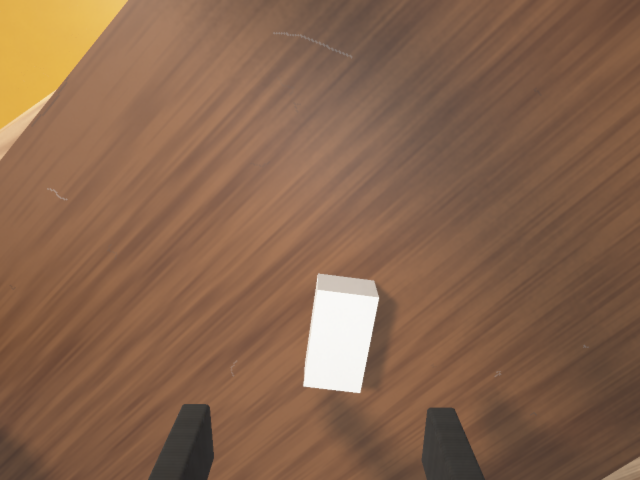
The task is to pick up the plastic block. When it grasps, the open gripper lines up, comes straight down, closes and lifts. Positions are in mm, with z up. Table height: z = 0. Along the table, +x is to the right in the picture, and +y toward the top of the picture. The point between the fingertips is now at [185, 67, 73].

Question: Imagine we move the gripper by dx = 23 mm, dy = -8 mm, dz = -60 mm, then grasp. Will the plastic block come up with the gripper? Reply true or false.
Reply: true
